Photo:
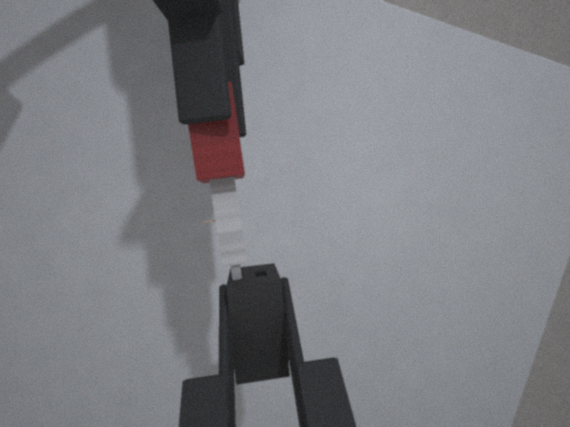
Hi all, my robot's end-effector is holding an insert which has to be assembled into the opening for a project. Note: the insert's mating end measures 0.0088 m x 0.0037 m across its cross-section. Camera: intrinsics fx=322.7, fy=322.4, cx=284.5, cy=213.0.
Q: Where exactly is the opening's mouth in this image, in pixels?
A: (260, 273)
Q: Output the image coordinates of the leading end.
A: (237, 277)
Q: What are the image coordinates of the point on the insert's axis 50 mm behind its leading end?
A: (219, 156)
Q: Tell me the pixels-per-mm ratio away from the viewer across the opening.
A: 0.6
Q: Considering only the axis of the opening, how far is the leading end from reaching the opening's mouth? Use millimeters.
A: 0.2 mm
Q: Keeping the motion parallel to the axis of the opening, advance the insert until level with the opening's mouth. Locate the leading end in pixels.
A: (237, 277)
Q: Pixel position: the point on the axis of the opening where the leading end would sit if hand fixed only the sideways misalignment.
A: (260, 272)
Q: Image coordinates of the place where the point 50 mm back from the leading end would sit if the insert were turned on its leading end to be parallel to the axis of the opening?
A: (225, 156)
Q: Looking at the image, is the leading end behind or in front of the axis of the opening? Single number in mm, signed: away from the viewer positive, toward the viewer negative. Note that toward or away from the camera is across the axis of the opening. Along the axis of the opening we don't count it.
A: -3.2
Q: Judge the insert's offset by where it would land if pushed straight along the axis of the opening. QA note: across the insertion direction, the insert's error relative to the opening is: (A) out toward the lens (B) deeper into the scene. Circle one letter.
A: A
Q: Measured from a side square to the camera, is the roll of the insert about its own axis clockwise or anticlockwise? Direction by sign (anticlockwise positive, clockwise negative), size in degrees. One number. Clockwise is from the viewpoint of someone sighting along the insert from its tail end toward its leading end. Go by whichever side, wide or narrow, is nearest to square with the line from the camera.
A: -2
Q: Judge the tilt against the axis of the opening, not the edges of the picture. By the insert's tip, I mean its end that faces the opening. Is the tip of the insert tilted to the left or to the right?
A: The tip is tilted to the right.
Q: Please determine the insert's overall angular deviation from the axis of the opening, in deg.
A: 3 deg
